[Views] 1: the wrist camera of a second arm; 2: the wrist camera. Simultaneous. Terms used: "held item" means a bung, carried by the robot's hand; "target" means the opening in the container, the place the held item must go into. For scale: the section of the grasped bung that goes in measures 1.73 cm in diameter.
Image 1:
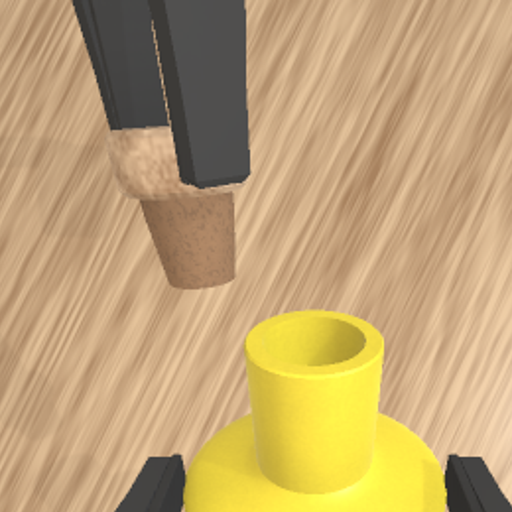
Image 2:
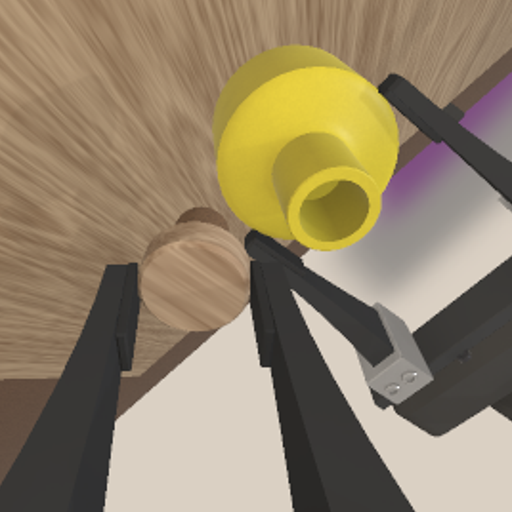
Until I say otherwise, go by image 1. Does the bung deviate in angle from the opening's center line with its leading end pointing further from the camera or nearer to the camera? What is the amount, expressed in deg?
nearer, 5°

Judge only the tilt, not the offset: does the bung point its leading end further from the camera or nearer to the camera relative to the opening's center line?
nearer

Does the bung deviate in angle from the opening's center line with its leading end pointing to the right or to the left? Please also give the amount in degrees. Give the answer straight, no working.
right, 2°

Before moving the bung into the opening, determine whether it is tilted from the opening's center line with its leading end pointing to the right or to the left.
right

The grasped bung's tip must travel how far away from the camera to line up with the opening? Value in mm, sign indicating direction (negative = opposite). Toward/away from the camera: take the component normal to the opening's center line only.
-27.9

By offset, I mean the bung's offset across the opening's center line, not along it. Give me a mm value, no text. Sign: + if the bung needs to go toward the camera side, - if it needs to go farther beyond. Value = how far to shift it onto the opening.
27.9

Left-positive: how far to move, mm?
-20.0 mm

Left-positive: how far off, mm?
20.0 mm
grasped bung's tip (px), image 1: (202, 279)
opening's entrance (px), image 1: (313, 339)
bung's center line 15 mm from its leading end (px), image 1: (187, 197)
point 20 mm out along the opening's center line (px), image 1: (313, 212)
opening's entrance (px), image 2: (334, 212)
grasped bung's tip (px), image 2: (202, 231)
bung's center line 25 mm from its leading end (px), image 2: (193, 289)
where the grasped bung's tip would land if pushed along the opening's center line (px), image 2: (202, 228)
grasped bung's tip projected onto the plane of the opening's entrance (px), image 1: (203, 284)
